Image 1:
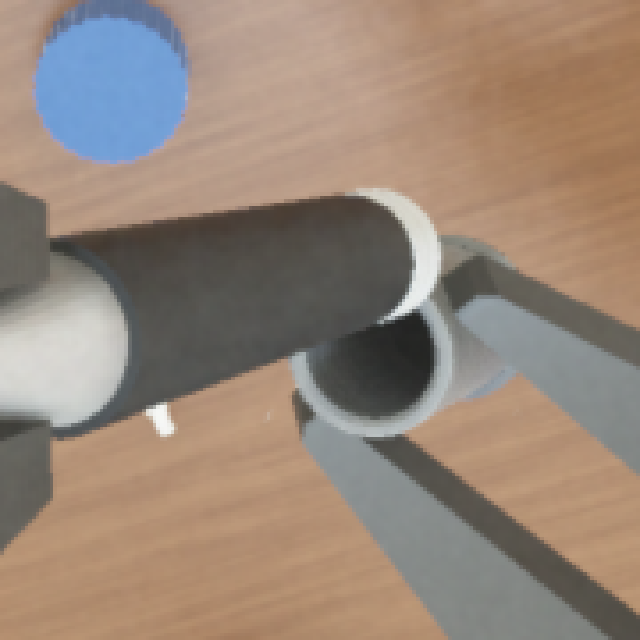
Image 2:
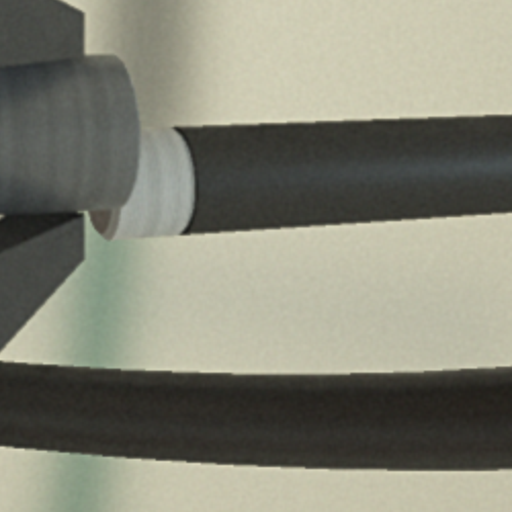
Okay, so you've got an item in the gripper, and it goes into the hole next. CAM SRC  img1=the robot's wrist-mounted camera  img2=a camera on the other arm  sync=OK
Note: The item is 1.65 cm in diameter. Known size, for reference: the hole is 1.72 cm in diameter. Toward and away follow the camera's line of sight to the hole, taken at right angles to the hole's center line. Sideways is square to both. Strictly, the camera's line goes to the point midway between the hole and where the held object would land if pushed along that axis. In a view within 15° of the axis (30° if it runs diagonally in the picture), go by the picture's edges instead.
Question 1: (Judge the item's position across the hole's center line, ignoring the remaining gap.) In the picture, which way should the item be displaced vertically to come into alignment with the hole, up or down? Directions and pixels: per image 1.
Down
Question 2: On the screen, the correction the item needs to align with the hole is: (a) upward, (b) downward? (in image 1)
(b) downward
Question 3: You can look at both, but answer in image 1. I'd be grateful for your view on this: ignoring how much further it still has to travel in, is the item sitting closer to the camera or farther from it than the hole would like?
closer
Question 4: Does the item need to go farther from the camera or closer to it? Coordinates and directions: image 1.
Farther from the camera, by 6 mm.
